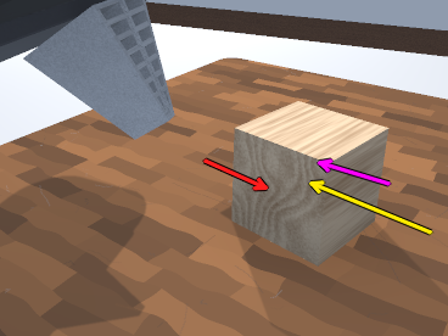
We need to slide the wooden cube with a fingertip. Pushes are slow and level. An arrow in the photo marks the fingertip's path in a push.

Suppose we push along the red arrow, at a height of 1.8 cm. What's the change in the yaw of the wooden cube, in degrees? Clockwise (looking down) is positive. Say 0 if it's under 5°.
-11
